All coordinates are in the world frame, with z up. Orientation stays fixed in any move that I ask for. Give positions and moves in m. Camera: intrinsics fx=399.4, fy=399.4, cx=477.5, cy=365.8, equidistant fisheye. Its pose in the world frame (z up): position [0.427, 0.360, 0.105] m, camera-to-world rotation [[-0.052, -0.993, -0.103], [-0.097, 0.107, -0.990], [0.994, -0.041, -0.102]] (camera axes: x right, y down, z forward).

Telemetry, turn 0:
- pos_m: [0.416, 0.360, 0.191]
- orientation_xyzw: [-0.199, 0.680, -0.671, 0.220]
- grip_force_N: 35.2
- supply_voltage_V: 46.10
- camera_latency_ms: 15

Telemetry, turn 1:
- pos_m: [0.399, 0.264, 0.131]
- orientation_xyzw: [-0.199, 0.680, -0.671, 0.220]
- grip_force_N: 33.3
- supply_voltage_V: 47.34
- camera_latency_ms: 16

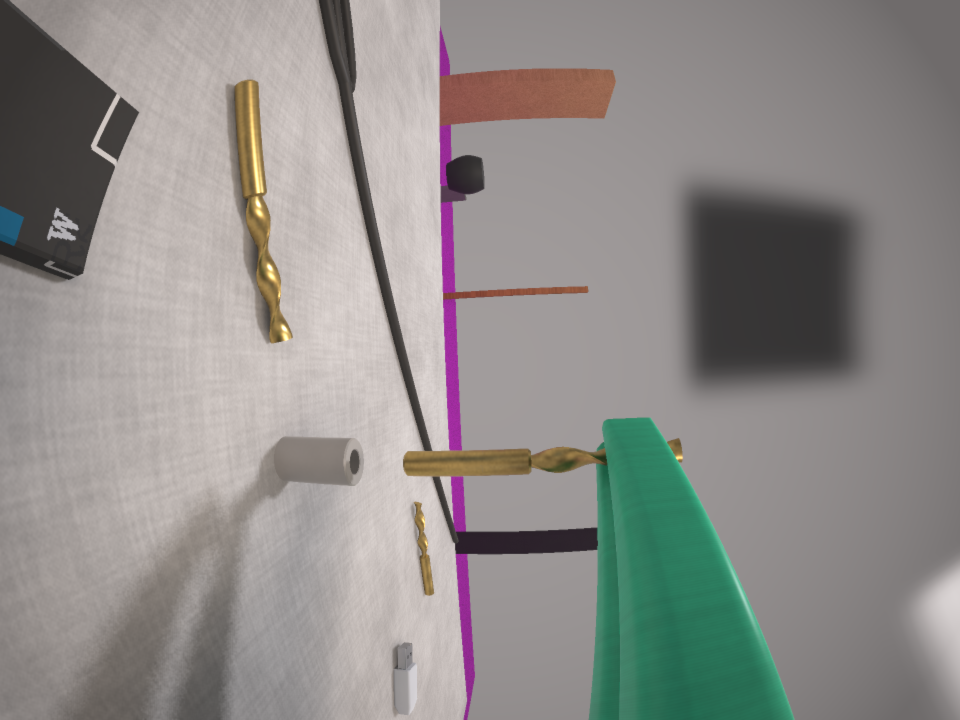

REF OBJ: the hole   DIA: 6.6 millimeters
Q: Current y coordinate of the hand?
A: 0.264

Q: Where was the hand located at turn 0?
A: [0.416, 0.360, 0.191]

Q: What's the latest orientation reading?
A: [-0.199, 0.680, -0.671, 0.220]
